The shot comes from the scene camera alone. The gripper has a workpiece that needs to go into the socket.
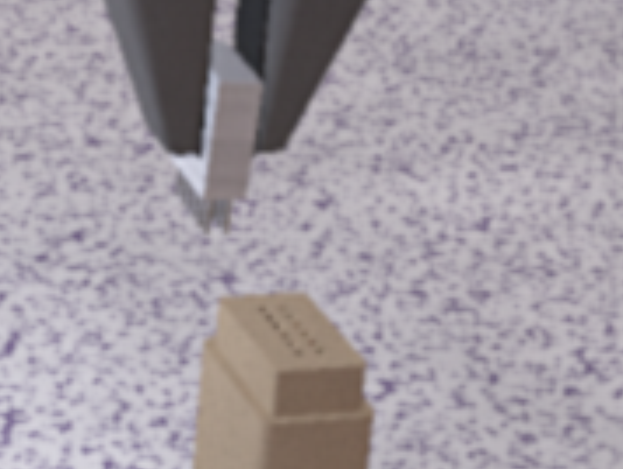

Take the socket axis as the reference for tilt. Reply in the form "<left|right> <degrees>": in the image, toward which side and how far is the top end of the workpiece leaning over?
right 3
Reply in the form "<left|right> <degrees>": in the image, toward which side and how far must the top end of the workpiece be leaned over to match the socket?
left 3
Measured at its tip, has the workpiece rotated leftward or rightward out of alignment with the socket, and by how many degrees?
Leftward, 3°
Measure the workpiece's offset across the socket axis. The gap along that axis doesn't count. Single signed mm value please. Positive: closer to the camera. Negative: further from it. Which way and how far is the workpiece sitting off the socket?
-41
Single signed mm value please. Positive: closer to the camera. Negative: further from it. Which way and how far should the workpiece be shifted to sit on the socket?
41
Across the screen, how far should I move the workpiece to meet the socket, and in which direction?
17 mm to the right
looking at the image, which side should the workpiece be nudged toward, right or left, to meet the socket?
right
